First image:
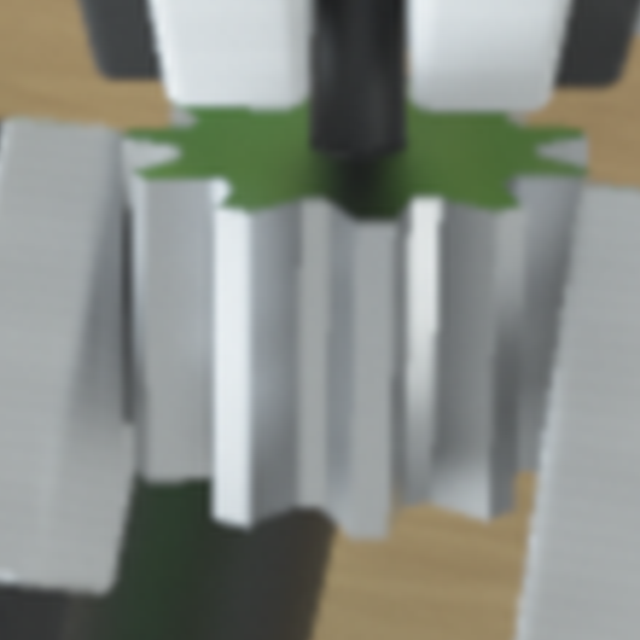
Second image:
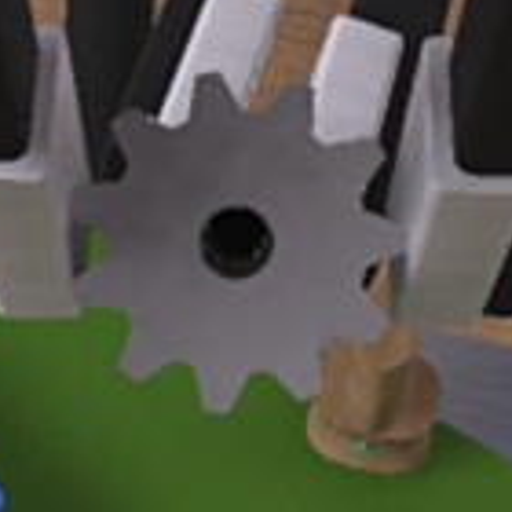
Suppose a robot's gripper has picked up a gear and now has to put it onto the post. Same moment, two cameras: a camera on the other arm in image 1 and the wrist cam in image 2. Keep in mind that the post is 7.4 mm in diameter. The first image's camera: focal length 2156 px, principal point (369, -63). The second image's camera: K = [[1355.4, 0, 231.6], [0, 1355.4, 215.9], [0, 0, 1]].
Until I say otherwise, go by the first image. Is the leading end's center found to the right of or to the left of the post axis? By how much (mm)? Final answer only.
0.0 mm
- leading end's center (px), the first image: (358, 143)
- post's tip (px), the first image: (357, 141)
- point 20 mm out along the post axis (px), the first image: (353, 387)
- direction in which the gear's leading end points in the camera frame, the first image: [0.02, -0.98, -0.21]
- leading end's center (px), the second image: (237, 230)
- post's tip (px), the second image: (237, 229)
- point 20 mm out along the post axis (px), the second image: (236, 240)
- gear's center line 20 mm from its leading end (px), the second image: (236, 241)
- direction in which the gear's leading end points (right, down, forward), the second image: [0.01, -0.05, 1.00]
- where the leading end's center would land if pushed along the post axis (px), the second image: (237, 230)
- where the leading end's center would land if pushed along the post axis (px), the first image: (358, 141)
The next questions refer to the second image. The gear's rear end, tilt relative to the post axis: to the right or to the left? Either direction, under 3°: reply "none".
none
